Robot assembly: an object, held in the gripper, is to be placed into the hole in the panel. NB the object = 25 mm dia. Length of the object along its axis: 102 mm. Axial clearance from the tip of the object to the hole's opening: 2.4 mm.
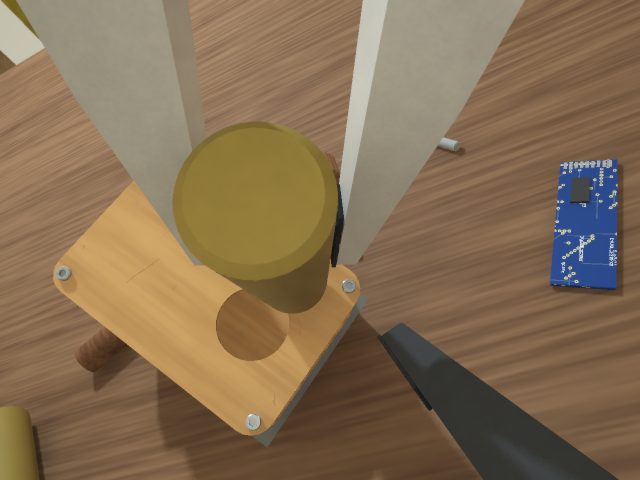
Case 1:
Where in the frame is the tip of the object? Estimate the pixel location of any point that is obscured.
[292, 279]
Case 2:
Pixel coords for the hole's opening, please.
[252, 323]
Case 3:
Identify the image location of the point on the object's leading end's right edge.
[321, 279]
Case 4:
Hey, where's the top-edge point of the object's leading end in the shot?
[293, 251]
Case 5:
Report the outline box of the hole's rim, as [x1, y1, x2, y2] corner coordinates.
[215, 287, 289, 360]
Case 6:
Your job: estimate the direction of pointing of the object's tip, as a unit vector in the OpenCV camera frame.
[0.00, 0.21, 0.98]
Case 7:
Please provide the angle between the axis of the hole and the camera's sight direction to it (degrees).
11 deg
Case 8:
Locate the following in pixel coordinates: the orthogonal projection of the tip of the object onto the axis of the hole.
[251, 322]
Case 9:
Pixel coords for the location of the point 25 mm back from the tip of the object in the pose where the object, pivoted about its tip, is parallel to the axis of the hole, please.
[290, 260]
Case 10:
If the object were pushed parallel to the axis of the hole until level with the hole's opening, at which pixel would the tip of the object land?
[293, 280]
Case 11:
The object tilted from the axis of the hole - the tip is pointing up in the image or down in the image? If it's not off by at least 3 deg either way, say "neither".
Up
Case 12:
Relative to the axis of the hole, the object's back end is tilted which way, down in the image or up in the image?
Down
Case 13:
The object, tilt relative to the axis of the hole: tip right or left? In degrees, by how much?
Right, 1 deg
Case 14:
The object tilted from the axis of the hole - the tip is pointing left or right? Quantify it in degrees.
Right, 1 deg
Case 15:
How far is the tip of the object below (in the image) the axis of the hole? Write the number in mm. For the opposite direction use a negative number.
-16
